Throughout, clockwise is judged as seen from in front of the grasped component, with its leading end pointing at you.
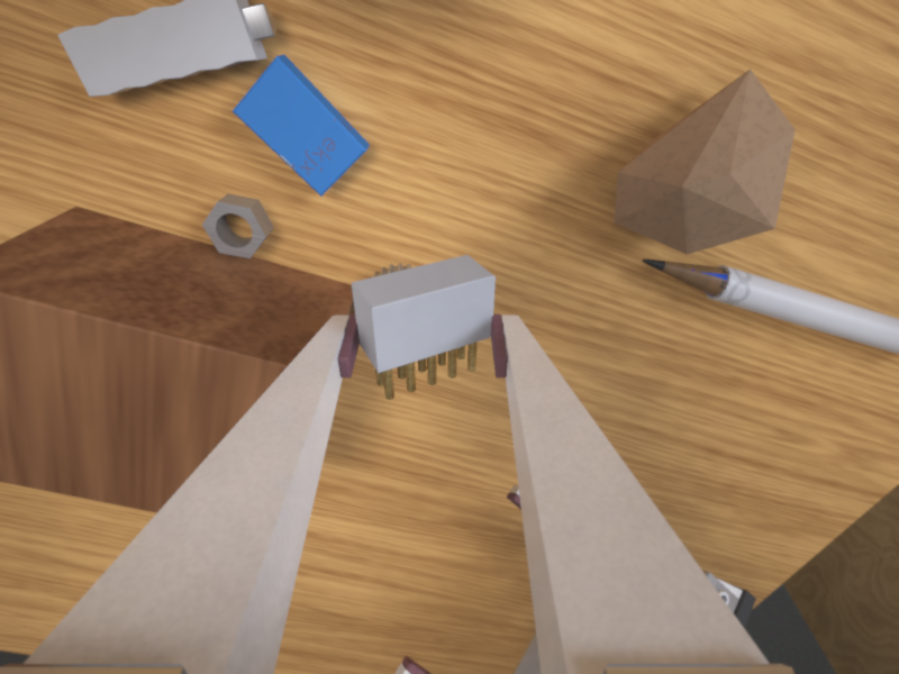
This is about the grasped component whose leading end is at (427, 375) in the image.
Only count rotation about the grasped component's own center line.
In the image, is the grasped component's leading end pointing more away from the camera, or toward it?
Away
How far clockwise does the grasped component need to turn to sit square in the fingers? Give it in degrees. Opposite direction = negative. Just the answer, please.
-27.9
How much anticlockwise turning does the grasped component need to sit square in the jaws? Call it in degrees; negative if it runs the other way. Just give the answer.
27.9
